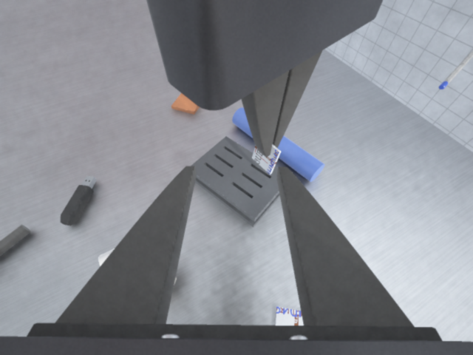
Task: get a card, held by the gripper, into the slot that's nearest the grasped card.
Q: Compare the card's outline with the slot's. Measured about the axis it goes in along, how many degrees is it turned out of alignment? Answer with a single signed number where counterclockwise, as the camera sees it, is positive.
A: -7 degrees
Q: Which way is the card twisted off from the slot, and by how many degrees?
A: Clockwise, 7°
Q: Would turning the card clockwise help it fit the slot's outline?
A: No.
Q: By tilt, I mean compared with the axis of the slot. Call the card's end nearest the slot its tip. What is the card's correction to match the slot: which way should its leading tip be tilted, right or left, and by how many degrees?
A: Right, 7 degrees
